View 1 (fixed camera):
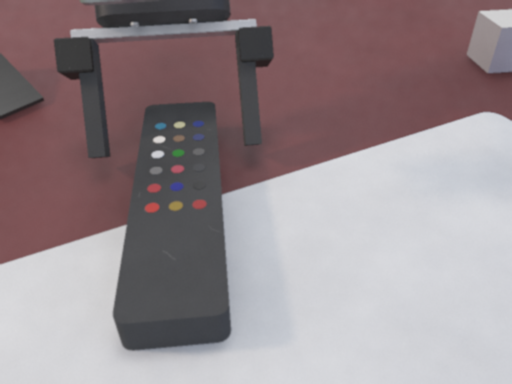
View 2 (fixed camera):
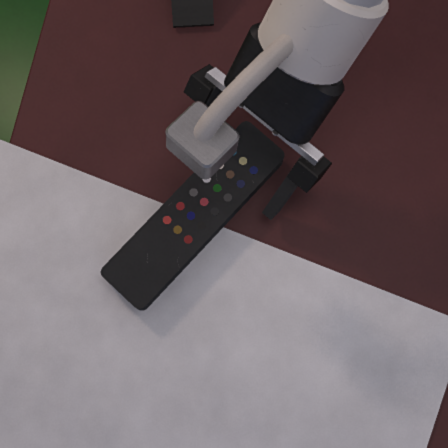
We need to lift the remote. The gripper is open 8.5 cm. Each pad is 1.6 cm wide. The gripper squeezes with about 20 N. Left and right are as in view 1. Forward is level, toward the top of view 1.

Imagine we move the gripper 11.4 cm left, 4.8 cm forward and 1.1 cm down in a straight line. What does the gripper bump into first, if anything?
The remote
